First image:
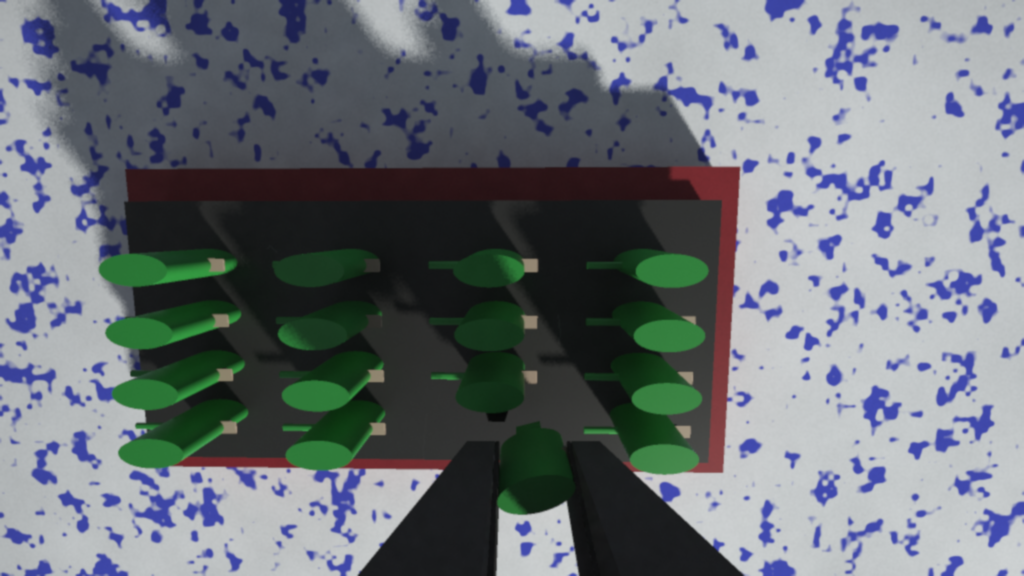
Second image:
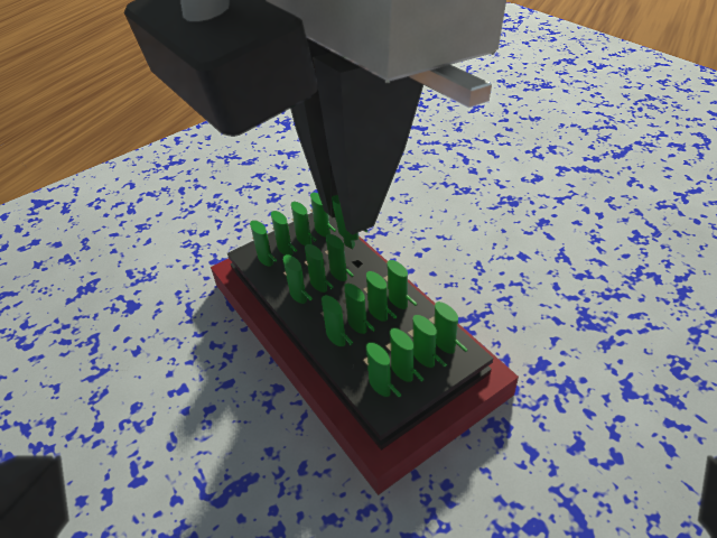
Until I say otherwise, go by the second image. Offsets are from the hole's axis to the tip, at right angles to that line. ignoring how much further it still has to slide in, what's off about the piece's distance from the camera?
it's too far

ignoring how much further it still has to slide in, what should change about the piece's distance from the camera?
make it closer

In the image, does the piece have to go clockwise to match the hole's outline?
Yes.

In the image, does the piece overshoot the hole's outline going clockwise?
No.

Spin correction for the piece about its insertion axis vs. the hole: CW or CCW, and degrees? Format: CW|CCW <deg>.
CW 14

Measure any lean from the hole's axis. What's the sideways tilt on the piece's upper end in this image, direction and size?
Left, 4°

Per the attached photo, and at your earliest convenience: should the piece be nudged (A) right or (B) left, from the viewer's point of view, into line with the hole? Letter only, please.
A

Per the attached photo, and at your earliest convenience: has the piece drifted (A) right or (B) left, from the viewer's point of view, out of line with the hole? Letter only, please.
B

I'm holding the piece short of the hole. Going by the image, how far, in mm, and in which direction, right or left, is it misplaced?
3 mm, left
